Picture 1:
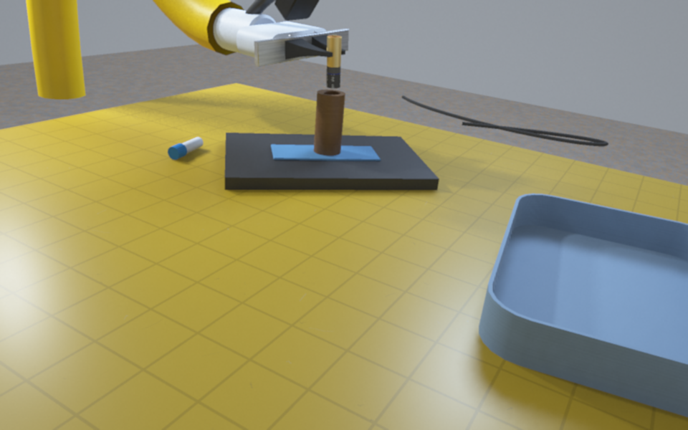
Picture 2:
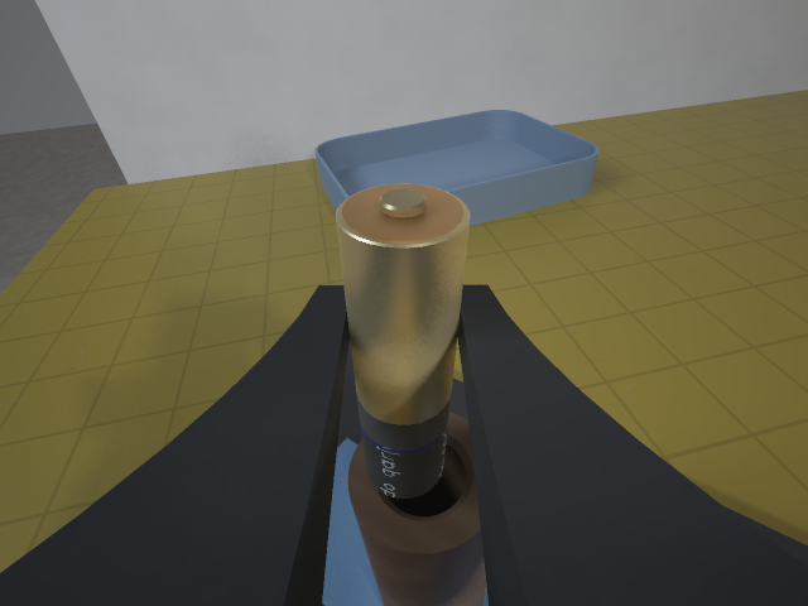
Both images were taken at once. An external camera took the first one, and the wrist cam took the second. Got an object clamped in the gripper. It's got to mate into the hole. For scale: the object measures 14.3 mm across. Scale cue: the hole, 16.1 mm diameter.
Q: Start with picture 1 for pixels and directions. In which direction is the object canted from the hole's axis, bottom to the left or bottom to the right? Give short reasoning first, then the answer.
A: Bottom at [333, 86]
50 mm back along its center line: [334, 36]
If it were straight, that would be at [336, 36]
The difference has a component of 2.4 px to the left
At about 1.02 px/mm, that's 2.4 / 1.02 = 2.4 mm
Its back end leans asin(2.4 / 50) = 3° that way, so its bottom points to the right
Answer: right
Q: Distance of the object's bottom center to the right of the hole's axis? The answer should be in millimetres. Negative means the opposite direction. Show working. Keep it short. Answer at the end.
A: Bottom at [333, 86], hole at [331, 92]
Gap along the axis ≈ 5.3 mm
Pushed straight in, it lands at [332, 92]
Its miss has a component of 1.6 px to the right
Scale that way ≈ 0.98 px/mm
Offset = 1.6 / 0.98 = 1.6 mm
Answer: 1.6
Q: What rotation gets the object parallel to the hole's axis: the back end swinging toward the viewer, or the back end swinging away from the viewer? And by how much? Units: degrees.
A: away, 3 degrees
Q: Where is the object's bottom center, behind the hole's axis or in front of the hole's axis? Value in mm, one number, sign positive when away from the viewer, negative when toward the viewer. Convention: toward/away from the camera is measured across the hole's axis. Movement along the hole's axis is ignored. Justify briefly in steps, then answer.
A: Picture 1: bottom at [333, 86], hole at [331, 92]
Picture 2: bottom at [404, 460], hole at [423, 470]
Let g be the gap along the axis, d the offset away from picture 1's camera, and s the offset to the right in picture 1
s ≈ 1.7 mm
In picture 1 it looks 5.8 mm out along the axis: 0.98 g + 0.22 d = 5.8
In picture 2 it looks -3.3 mm across the axis (right is positive): -0.75 d - 0.67 s = -3.3
Solving: g = 5.3 mm, d = 2.9 mm
Answer: 2.9
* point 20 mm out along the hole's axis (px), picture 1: [332, 72]
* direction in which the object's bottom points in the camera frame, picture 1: [-0.03, 0.89, 0.46]
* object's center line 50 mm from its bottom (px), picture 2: [403, 209]
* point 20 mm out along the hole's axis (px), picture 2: [418, 405]
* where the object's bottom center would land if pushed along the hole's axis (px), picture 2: [406, 475]
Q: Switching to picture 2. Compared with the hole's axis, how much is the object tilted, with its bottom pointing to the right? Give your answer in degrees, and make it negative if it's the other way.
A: -4
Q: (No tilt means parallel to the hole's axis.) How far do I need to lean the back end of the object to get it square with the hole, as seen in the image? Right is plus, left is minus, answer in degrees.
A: -4°
